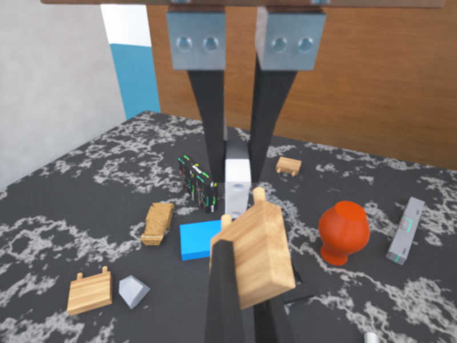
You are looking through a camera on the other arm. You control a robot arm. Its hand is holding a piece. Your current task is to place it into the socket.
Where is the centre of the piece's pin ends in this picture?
(241, 204)
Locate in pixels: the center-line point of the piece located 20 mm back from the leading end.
(244, 242)
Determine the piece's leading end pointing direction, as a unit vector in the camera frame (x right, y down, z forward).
[-0.02, -0.74, 0.68]
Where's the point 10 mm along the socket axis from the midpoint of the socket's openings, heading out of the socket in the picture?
(237, 220)
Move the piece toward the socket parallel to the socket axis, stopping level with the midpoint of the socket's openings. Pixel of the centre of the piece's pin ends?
(241, 200)
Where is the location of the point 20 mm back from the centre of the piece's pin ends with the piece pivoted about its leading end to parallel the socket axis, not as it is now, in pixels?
(243, 244)
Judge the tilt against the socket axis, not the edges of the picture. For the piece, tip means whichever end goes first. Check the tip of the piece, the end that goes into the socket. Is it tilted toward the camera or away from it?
Away from it
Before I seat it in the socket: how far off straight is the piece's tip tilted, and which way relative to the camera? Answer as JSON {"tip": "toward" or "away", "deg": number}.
{"tip": "away", "deg": 6}
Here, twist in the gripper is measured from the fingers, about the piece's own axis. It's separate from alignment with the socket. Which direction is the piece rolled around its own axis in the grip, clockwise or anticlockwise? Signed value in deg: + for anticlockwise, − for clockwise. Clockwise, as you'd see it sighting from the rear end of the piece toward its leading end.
0
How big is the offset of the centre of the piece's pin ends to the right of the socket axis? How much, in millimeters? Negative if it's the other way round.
2
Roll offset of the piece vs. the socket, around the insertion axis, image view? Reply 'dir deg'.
cw 34
